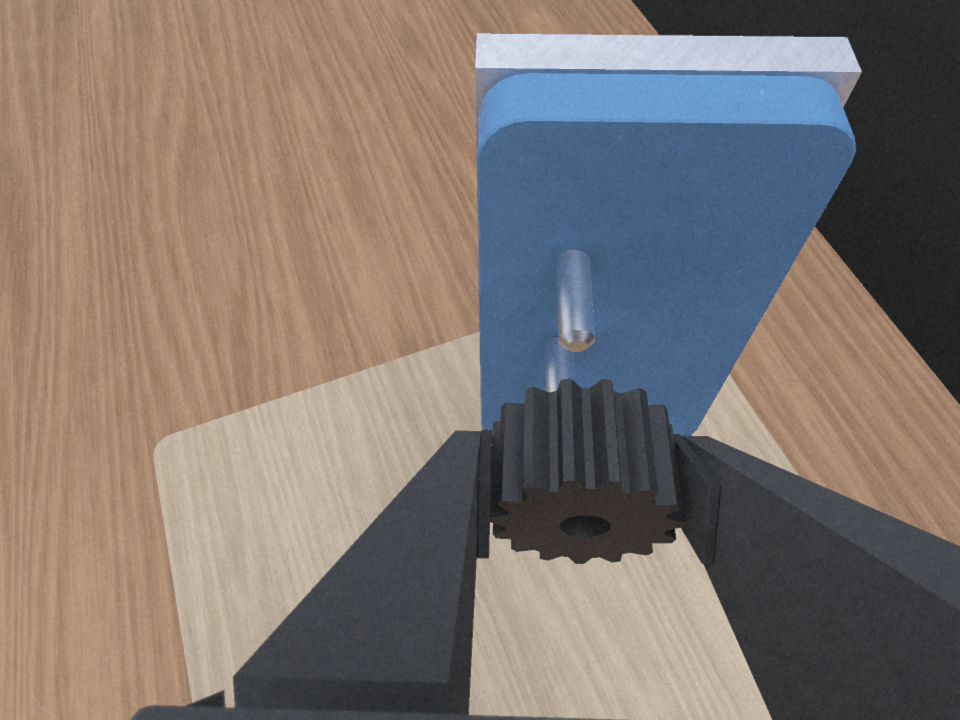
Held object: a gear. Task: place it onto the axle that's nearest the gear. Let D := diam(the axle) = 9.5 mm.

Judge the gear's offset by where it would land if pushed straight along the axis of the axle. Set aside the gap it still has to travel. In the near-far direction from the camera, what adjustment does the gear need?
Move it farther from the camera.
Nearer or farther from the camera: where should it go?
farther
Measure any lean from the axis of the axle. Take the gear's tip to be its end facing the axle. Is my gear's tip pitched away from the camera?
Yes.
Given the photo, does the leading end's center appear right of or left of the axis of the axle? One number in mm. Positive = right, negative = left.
-0.2
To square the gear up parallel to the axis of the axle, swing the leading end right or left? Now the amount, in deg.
Left, 1 degree
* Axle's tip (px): (577, 346)
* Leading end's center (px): (580, 430)
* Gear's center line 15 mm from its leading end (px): (583, 489)
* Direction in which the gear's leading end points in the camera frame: [0.05, -0.79, 0.61]
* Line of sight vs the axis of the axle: 57 degrees
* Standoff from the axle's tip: 28.8 mm
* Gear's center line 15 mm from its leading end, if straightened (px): (584, 492)
